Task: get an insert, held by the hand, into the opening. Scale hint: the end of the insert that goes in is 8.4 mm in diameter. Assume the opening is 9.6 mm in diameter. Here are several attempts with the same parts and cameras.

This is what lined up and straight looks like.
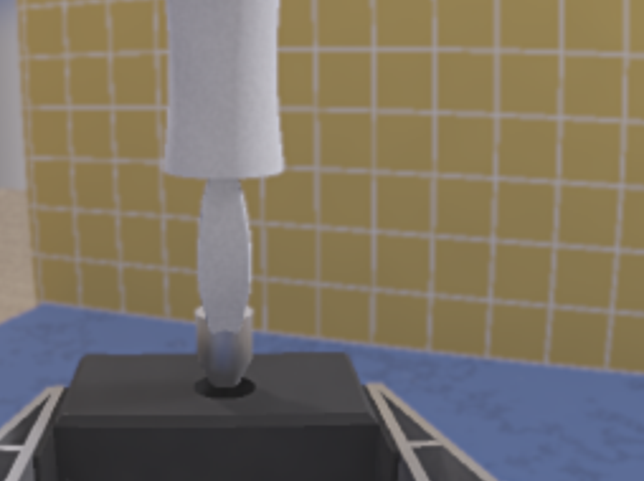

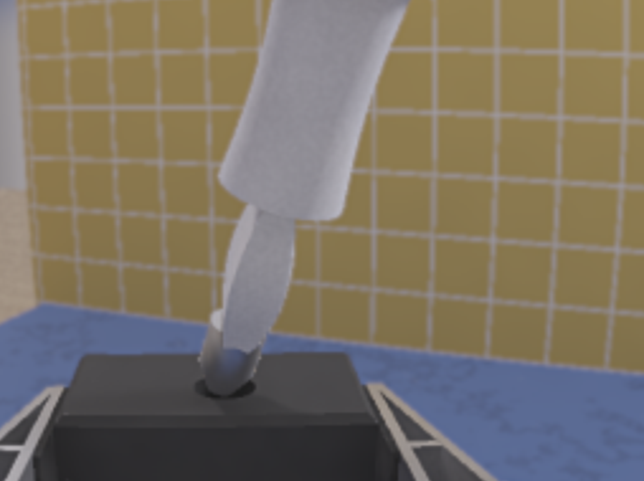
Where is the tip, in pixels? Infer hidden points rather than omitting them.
(220, 387)
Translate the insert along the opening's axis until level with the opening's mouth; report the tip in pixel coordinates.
(220, 392)

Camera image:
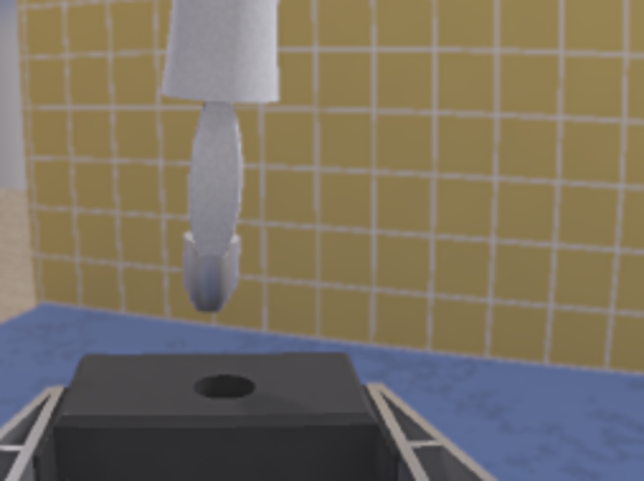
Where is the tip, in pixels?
(208, 308)
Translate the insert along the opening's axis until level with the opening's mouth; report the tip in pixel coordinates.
(208, 374)

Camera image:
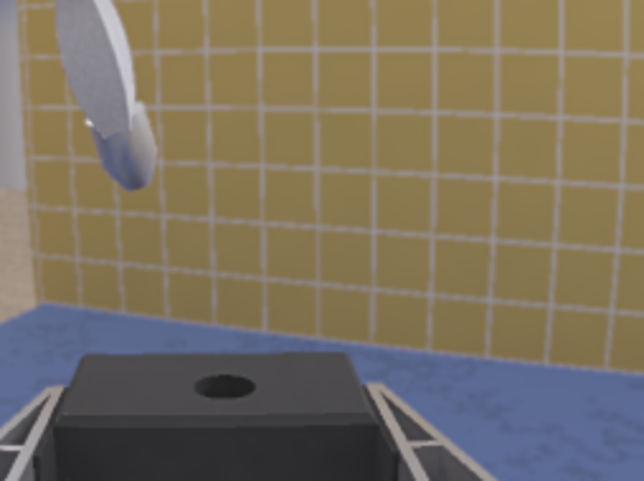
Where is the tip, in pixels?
(137, 184)
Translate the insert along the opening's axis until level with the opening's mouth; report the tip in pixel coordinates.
(143, 378)

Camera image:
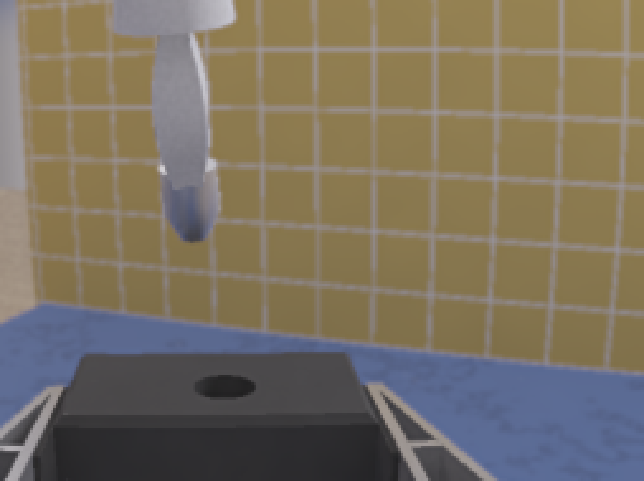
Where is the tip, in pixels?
(194, 236)
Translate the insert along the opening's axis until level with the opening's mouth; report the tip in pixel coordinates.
(196, 372)

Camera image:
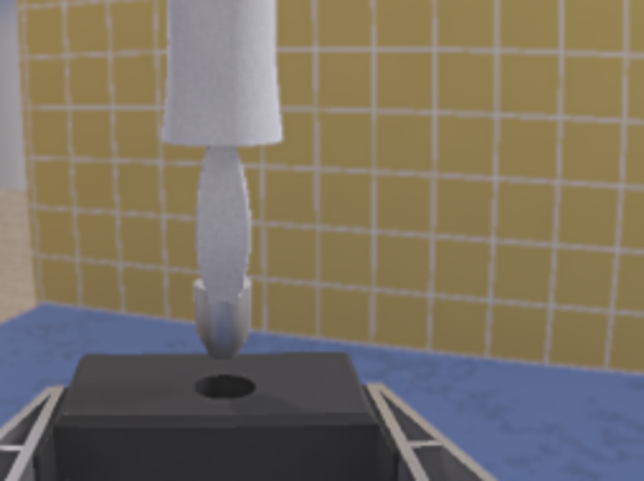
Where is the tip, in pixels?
(223, 355)
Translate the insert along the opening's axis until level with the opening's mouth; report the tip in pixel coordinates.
(223, 385)

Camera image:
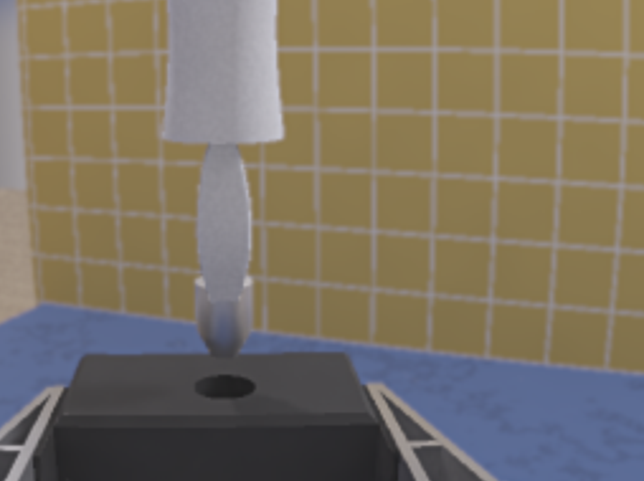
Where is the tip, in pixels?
(224, 353)
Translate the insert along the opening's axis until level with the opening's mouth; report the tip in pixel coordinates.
(224, 386)

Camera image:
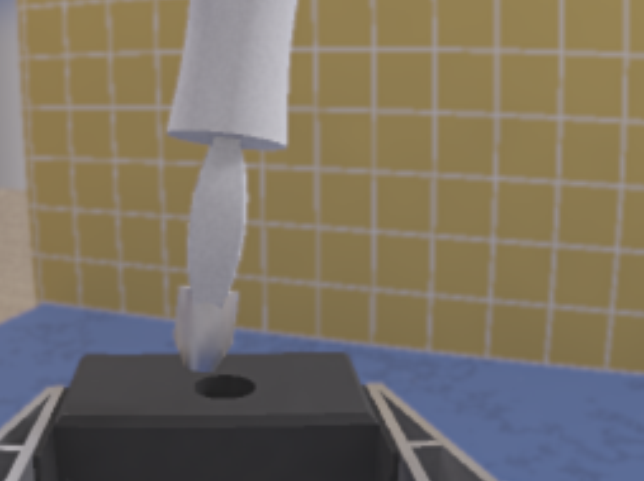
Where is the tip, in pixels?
(199, 369)
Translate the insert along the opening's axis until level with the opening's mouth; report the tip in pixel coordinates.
(200, 407)
